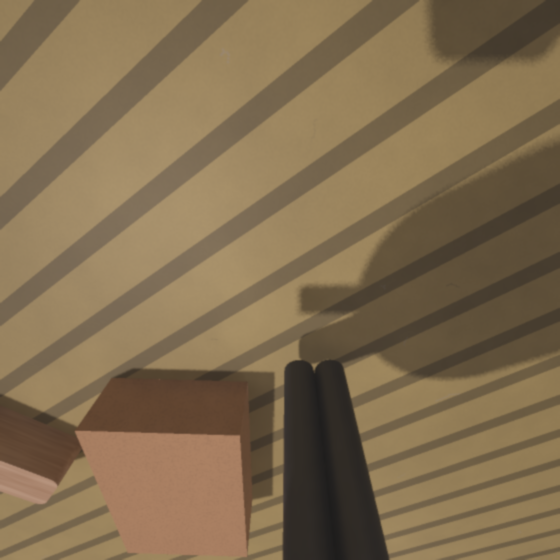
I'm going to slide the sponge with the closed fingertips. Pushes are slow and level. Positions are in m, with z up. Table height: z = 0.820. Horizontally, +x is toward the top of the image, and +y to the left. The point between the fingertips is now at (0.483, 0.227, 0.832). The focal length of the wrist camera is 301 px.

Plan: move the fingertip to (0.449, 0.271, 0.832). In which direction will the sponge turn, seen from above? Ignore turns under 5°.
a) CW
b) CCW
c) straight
b

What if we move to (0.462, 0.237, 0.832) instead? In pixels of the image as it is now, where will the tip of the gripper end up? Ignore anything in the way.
(288, 411)
